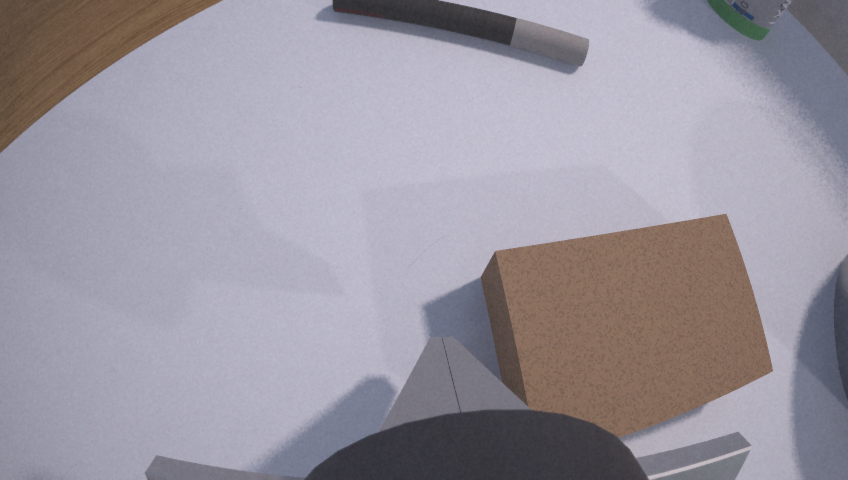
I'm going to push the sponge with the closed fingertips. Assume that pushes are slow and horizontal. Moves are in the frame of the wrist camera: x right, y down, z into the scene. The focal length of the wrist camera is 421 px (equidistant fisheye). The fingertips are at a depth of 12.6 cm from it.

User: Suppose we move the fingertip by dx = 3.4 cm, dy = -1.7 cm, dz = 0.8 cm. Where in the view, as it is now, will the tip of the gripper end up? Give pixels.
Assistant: (544, 289)

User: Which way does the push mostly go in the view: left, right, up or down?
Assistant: right

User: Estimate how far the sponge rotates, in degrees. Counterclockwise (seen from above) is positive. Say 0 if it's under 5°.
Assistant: -7

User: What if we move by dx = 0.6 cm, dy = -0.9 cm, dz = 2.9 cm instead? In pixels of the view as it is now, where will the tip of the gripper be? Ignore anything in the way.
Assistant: (453, 304)
